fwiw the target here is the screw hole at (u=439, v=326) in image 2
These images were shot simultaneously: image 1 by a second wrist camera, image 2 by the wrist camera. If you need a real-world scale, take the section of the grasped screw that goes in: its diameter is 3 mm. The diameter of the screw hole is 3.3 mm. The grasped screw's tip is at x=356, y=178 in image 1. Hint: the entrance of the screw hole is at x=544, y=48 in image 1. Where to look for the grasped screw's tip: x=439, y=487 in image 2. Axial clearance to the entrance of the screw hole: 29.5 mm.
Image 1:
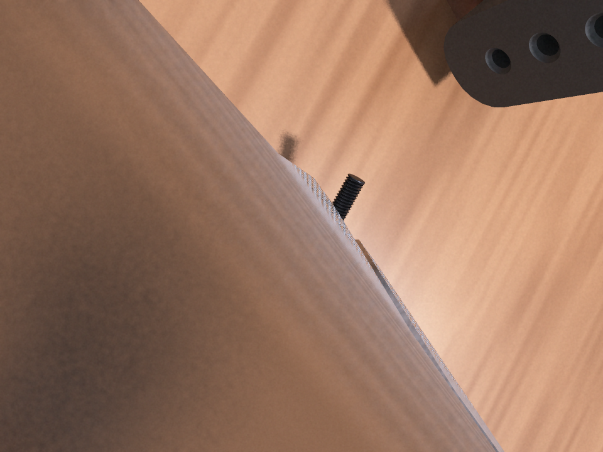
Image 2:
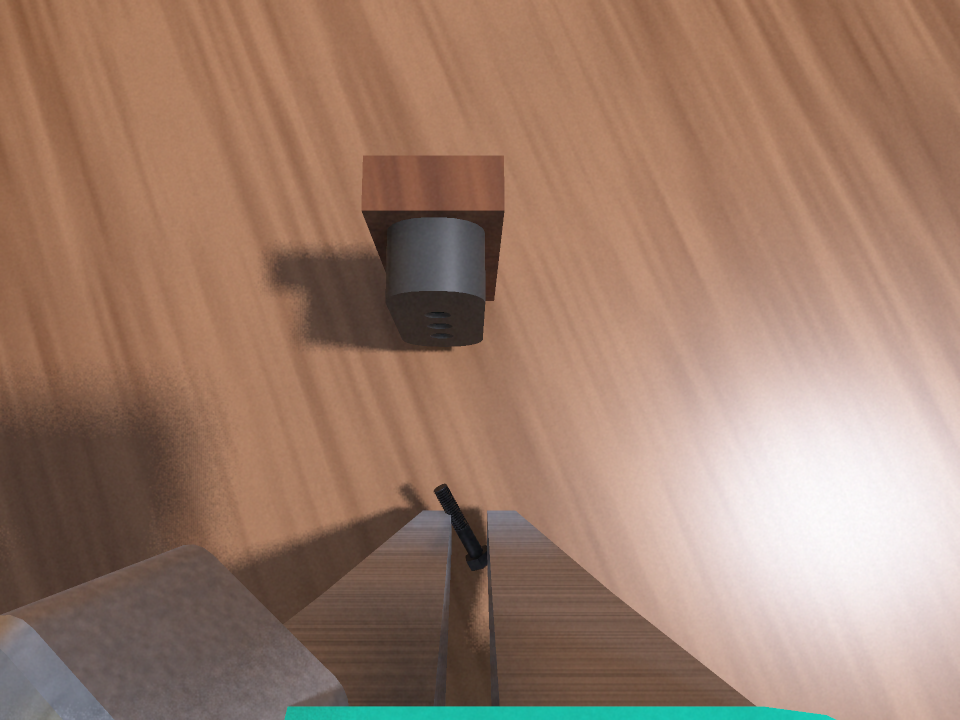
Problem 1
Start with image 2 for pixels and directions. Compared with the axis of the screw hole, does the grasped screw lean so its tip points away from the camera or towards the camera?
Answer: Towards

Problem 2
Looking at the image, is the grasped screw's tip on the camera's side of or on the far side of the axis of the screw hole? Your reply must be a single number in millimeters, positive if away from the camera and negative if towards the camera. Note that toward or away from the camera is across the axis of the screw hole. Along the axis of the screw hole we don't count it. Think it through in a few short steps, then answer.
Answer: Image 2: tip at x=439, y=487, screw hole at x=439, y=326
Image 1: tip at x=356, y=178, screw hole at x=544, y=48
Let g be the gap along the axis, d the offset away from image 2's camera, and s the offset to the right in image 2
s ≈ 0.3 mm
In image 2 it looks 31.0 mm out along the axis: 0.98 g + 0.22 d = 31.0
In image 1 it looks 28.1 mm out along the axis: 0.73 g + 0.62 d + 0.28 s = 28.1
Solving: g = 29.2 mm, d = 10.8 mm
So: 10.8

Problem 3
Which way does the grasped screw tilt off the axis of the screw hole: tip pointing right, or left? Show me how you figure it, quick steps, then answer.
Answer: Tip at x=439, y=487
10 mm back along its center line: x=463, y=530
If it were straight, that would be at x=439, y=541
The difference has a component of 24.8 px right
At about 5.2 px/mm, that's 24.8 / 5.2 = 4.8 mm
Its back end leans asin(4.8 / 10) = 29° that way, so its tip points left
So: Left

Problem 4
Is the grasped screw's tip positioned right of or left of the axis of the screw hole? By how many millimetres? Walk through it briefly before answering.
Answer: Tip at x=439, y=487, screw hole at x=439, y=326
Gap along the axis ≈ 29.5 mm
Pushed straight in, it lands at x=441, y=337
Its miss has a component of 1.3 px right
Scale that way ≈ 5.18 px/mm
Offset = 1.3 / 5.18 = 0.3 mm
So: 0.3 mm right
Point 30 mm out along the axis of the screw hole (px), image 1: x=391, y=184
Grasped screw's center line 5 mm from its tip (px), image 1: x=340, y=206
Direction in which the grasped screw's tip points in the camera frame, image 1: [0.45, -0.85, -0.29]
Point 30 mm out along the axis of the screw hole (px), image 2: x=438, y=490
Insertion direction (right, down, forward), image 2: [0.00, -0.98, 0.19]
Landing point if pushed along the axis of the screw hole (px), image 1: x=489, y=62
